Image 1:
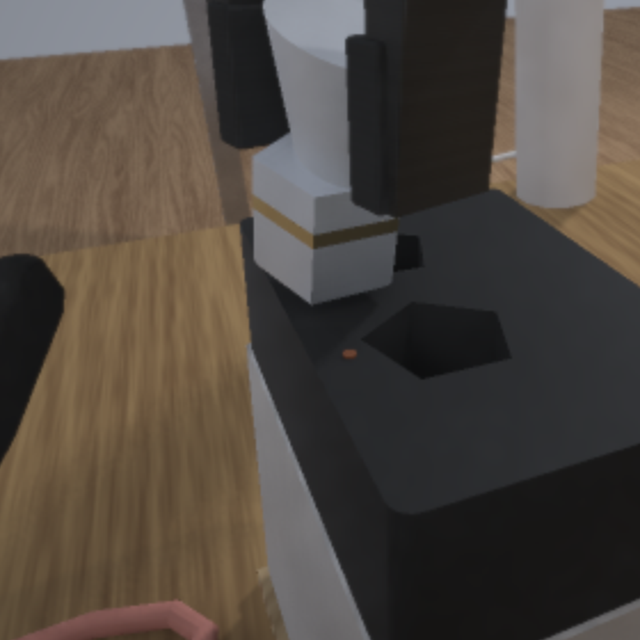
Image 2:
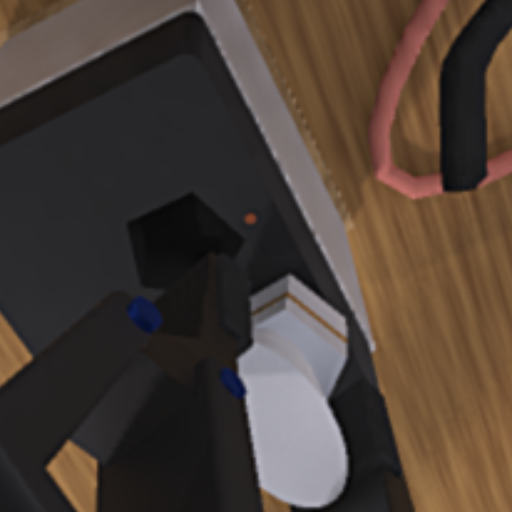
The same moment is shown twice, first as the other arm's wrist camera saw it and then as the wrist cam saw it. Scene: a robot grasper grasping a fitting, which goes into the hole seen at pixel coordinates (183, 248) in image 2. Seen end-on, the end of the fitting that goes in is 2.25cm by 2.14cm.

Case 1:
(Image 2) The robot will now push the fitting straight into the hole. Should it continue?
Not yet. Tilt the fitting's rear end 6° right and 11° farther from the camera, pivoting on its leading end. Turn it 7° clockwise, as seen from its rear end. Shift the fitting 19.3 mm left and 16.6 mm closer to the camera. Then slide it straight in.
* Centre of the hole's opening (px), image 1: (440, 336)
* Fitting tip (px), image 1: (328, 263)
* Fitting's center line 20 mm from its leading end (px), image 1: (333, 158)
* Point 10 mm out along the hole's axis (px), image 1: (442, 277)
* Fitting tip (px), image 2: (286, 329)
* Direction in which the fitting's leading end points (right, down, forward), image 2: [0.12, -0.36, 0.93]
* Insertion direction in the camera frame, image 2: [0.00, -0.53, 0.85]
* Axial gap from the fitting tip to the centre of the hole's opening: 3.9 mm
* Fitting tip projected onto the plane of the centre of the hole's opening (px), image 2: (285, 318)
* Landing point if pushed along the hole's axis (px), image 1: (328, 283)
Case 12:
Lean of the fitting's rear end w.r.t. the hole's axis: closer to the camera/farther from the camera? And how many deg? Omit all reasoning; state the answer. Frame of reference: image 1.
12° closer
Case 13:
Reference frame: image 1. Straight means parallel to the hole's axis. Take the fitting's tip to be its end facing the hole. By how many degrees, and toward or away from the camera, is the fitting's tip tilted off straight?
12 degrees, away from the camera.
